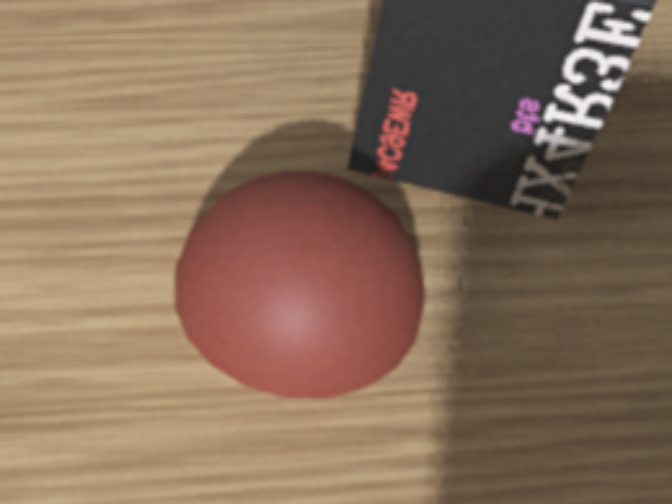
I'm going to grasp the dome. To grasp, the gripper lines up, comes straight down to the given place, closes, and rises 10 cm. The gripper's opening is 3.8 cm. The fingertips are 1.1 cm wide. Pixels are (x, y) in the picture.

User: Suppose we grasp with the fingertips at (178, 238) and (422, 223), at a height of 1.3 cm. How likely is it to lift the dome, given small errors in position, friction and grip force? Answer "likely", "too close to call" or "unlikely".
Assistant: too close to call
